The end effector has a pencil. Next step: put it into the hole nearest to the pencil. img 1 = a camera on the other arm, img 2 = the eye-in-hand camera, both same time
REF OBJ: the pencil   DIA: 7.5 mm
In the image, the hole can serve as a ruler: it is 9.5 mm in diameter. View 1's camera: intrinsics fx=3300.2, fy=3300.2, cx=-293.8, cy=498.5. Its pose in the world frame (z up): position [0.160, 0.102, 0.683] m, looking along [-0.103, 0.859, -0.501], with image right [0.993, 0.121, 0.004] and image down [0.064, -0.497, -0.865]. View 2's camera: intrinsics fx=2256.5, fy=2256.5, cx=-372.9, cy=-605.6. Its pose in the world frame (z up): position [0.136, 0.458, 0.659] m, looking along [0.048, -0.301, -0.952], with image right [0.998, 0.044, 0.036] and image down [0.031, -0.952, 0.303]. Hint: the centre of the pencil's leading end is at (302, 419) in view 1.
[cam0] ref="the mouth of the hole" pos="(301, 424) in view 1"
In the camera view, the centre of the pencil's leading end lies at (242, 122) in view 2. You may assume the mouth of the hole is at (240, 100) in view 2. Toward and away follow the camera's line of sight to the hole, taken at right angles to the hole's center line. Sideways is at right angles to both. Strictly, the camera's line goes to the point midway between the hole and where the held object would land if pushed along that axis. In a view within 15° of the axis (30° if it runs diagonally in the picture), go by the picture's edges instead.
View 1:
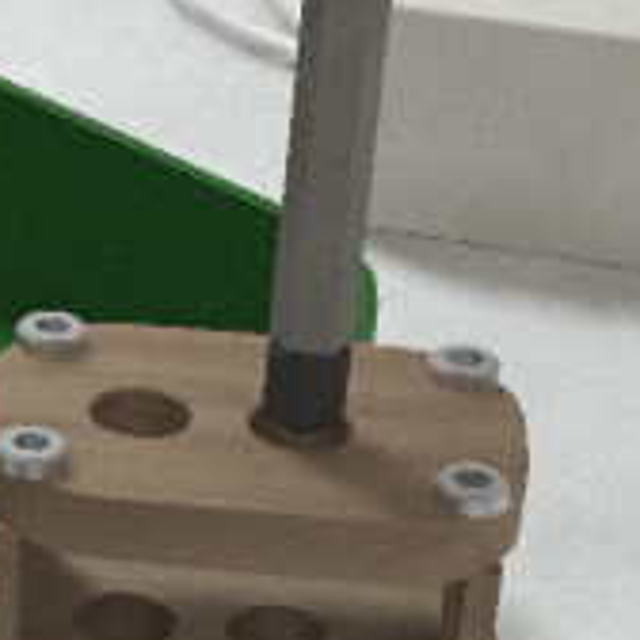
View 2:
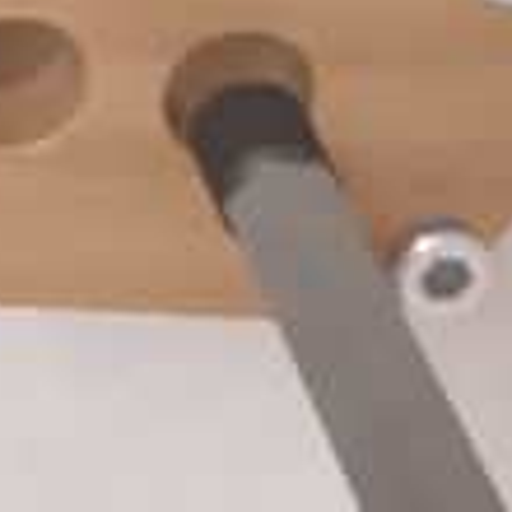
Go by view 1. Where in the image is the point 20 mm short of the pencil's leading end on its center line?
(323, 221)
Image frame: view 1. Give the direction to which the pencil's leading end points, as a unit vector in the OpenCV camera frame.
[0.00, 0.87, 0.50]
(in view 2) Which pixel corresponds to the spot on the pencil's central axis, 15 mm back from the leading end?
(320, 282)
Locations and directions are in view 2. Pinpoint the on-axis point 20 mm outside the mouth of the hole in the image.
(346, 317)
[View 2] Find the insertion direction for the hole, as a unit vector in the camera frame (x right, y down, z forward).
[-0.04, -0.30, 0.95]
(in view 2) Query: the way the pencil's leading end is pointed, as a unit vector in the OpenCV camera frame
[-0.04, -0.30, 0.95]
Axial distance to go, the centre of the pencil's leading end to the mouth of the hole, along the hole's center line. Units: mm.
1.0 mm
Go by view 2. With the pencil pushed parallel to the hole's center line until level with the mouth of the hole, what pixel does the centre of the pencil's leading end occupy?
(238, 112)
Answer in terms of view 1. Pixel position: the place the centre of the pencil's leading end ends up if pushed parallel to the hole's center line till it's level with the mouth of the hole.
(301, 429)
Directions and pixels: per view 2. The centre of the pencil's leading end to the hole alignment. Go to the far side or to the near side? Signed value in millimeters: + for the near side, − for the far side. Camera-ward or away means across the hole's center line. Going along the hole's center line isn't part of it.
+0.8
